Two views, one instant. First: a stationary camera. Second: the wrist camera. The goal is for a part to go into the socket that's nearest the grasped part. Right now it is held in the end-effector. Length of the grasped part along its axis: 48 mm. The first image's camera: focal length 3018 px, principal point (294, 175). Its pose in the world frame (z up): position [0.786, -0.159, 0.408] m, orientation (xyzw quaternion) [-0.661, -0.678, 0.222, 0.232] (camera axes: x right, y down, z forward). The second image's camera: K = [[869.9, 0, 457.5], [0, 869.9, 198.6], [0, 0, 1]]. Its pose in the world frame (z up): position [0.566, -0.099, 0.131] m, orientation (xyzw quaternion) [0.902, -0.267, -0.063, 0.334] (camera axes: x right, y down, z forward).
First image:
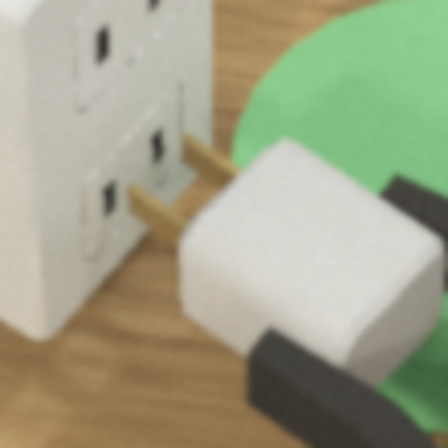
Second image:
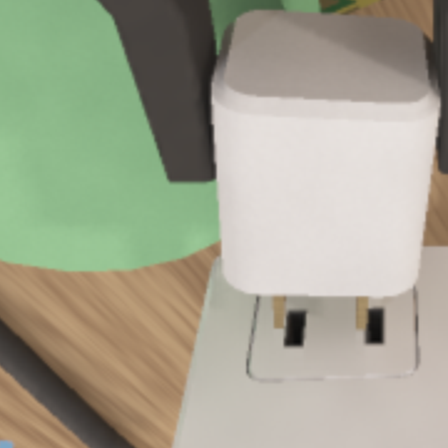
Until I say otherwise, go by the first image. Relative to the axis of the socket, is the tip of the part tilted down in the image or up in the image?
up

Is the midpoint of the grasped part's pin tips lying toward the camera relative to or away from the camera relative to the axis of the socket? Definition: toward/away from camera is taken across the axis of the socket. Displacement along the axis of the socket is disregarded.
away

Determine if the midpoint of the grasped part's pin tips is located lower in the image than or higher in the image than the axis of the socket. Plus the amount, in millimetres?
2 mm higher

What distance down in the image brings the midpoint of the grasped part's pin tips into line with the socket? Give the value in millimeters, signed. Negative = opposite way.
2

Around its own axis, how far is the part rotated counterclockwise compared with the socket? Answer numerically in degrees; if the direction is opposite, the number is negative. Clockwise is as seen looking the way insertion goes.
1.6

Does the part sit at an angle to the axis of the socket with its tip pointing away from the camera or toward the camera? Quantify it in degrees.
2.8° away

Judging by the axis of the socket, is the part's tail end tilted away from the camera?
no

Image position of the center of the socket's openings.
(133, 172)

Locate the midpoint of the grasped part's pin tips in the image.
(156, 171)

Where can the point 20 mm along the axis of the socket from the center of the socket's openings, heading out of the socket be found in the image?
(238, 232)

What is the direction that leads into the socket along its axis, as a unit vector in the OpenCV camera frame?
[-0.82, -0.46, 0.33]

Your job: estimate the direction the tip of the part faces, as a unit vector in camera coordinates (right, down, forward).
[-0.77, -0.52, 0.38]

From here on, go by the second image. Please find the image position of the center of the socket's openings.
(335, 327)

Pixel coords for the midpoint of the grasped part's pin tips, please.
(320, 316)

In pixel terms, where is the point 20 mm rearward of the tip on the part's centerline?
(323, 221)

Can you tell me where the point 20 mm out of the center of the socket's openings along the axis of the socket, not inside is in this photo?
(327, 234)

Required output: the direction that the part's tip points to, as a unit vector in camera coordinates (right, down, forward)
[-0.12, 0.77, 0.63]

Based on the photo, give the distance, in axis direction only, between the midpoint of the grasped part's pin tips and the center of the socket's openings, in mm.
3

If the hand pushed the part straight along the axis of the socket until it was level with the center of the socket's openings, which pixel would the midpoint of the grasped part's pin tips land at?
(321, 327)

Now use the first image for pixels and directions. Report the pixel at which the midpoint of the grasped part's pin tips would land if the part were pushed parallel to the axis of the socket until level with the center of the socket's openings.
(142, 163)

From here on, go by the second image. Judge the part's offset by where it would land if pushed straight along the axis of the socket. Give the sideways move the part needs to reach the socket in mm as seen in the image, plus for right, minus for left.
+2 mm

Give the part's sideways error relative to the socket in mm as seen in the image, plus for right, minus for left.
-2 mm

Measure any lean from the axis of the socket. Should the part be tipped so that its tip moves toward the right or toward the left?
Its tip should move toward the right.

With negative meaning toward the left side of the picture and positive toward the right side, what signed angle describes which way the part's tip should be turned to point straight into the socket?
+5.2°
